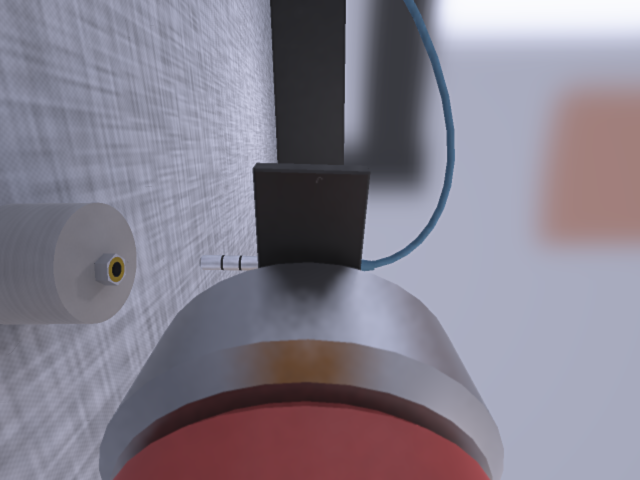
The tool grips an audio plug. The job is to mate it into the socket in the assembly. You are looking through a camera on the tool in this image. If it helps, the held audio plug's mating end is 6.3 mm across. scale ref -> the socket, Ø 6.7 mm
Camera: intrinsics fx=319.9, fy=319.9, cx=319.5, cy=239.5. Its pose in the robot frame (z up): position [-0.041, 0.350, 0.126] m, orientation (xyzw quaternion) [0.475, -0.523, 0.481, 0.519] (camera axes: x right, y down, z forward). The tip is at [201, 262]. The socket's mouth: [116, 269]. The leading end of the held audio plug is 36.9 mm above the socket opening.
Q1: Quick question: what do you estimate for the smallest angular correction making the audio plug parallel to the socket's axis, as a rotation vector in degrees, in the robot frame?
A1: [-1, 2, 0]
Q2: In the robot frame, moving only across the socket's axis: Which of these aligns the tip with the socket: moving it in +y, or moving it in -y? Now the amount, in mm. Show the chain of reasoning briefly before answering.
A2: Move down in the image ≈ 2.7 mm, along [-0.99, 0.16, 0.00]
Move away from the camera ≈ 1.8 mm, along [-0.16, -0.99, 0.00]
y: 2.7 × 0.16 + 1.8 × -0.99 = -1.4 mm
Answer: -y, 1.4 mm
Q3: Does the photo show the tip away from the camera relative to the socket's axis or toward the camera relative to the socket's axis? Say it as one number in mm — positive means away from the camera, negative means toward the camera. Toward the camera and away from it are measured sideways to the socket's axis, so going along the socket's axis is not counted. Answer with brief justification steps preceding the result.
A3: Tip at [201, 262], socket at [116, 269]
Gap along the axis ≈ 36.9 mm
Pushed straight in, it lands at [114, 263]
Its miss has a component of 2.7 px toward the camera
Scale that way ≈ 1.49 px/mm
Offset = 2.7 / 1.49 = 1.8 mm
Answer: -1.8
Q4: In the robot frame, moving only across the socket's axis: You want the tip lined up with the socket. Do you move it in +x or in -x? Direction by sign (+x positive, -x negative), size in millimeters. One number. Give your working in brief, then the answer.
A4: Move down in the image ≈ 2.7 mm, along [-0.99, 0.16, 0.00]
Move away from the camera ≈ 1.8 mm, along [-0.16, -0.99, 0.00]
x: 2.7 × -0.99 + 1.8 × -0.16 = -3.0 mm
Answer: -3.0
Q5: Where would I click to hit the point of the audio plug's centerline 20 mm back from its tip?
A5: [248, 263]
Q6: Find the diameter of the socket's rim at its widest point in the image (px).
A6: 16 px
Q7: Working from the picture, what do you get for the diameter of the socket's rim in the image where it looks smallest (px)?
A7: 10 px
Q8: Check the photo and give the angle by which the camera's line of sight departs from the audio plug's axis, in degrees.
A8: 71°
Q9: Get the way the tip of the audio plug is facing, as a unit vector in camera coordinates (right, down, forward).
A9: [-1.00, -0.02, -0.03]
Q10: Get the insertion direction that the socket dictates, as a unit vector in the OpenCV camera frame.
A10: [-1.00, 0.01, 0.00]
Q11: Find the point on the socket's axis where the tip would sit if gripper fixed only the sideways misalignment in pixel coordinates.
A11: [202, 268]
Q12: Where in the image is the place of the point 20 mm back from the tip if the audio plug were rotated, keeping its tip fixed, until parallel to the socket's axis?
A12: [248, 261]
